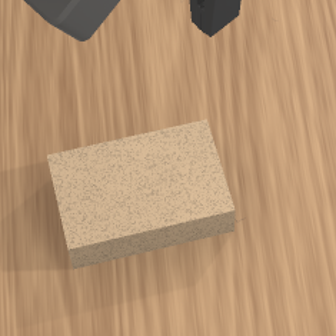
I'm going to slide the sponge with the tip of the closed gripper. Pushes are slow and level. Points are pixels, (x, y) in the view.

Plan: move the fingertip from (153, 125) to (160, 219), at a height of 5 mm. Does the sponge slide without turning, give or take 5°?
No
